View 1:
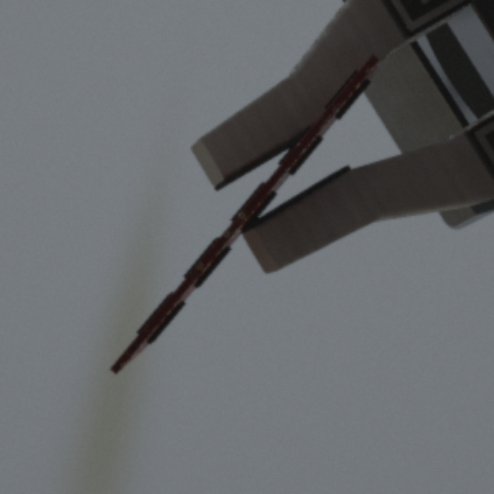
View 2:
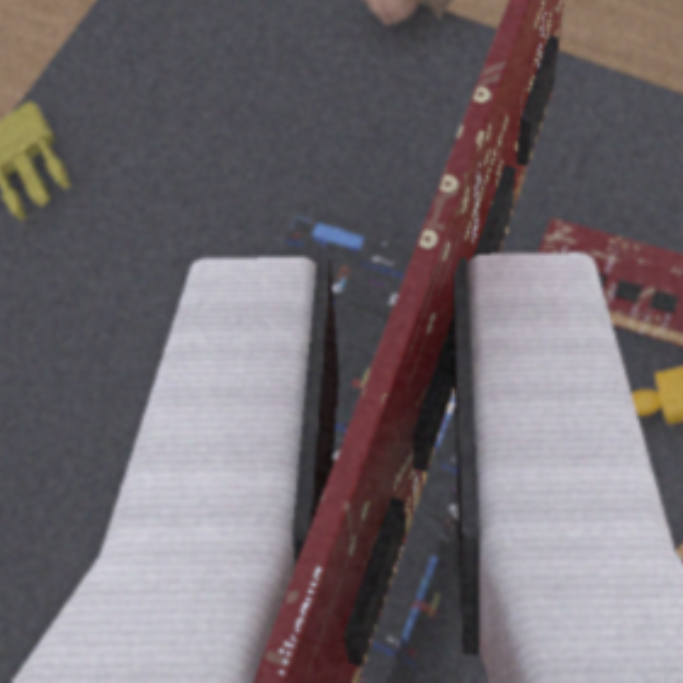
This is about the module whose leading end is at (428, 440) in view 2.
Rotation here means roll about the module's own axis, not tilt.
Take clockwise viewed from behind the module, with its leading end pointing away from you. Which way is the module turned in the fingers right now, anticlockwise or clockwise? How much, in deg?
Clockwise, 19.0°

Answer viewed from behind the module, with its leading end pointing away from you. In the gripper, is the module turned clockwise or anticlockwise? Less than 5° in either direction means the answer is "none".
Clockwise

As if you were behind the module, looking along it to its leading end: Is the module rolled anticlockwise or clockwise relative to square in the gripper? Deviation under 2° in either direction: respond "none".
Clockwise
